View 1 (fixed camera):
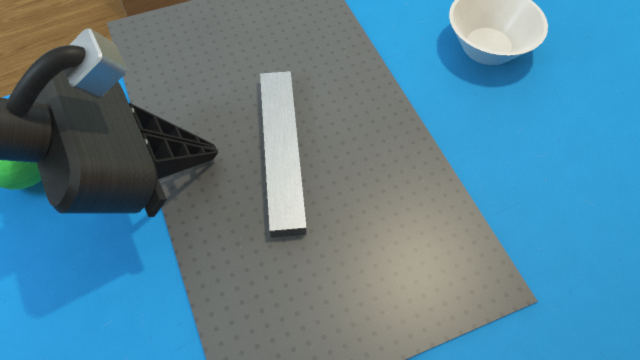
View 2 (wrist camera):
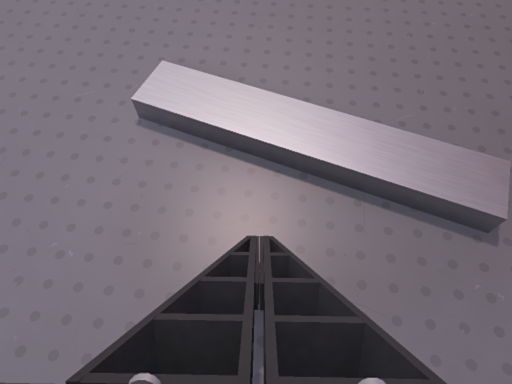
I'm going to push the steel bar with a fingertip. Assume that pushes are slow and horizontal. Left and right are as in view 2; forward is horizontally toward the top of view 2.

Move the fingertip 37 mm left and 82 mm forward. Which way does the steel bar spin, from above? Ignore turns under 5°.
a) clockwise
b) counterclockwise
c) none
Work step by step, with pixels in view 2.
The push goes from (259, 247) to (186, 95).
In view 2, it goes mostly up.
The center of mass is at (307, 137).
The push's line passes left of the center of mass.
Pushing up, left of the center of mass, turns it clockwise.
Answer: a

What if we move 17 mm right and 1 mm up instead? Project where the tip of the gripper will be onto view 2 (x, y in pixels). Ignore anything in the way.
(303, 246)
